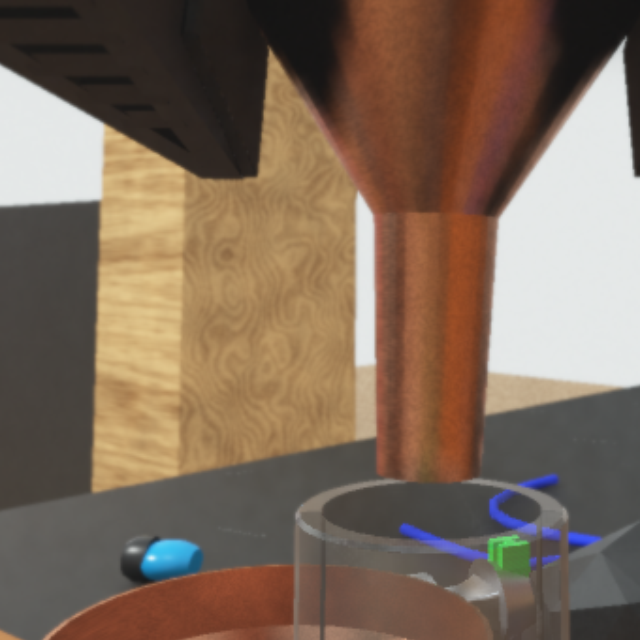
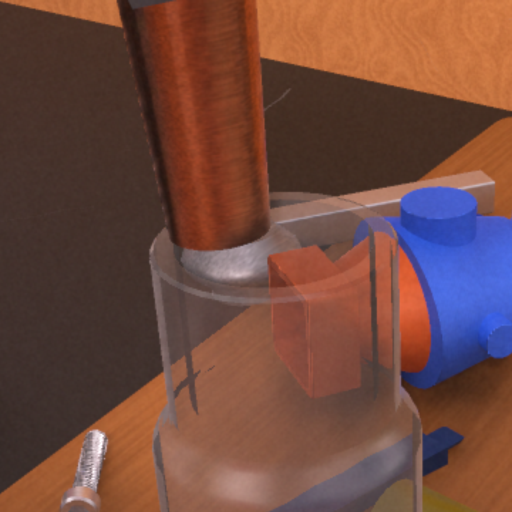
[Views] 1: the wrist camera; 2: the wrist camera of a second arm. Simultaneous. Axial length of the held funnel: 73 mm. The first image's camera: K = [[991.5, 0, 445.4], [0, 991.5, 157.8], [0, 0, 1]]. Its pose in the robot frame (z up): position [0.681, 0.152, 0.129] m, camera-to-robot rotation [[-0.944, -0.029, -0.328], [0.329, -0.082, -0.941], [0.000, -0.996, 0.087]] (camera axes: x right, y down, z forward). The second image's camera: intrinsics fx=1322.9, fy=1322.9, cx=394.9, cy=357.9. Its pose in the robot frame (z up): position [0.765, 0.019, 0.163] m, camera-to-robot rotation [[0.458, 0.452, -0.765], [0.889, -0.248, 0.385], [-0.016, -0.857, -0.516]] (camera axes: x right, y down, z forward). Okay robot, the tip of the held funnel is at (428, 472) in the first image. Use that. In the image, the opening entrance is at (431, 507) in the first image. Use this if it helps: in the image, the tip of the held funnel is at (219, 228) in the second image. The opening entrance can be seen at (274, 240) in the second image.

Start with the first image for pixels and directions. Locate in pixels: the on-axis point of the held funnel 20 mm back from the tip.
(434, 268)
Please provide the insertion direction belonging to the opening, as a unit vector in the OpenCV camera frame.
[0.00, 1.00, -0.09]
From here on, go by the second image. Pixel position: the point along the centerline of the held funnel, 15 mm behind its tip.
(199, 83)
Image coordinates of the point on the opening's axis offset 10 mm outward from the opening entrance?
(267, 148)
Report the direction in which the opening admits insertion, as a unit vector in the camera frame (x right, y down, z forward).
[0.02, 0.86, 0.52]
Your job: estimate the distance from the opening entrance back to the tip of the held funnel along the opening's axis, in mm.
2
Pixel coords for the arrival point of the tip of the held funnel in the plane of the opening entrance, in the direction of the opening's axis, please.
(221, 246)
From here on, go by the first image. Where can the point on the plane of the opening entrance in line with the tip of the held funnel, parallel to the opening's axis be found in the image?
(428, 493)
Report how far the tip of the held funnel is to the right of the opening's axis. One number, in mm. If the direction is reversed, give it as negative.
0
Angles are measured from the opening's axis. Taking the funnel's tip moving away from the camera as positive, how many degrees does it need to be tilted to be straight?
3°
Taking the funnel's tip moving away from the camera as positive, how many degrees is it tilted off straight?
-3°
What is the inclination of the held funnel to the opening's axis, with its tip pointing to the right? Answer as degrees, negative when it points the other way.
-2
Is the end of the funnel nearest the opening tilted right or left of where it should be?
left
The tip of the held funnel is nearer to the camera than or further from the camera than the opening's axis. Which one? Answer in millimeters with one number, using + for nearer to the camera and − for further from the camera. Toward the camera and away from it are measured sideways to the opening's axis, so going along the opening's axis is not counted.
-5
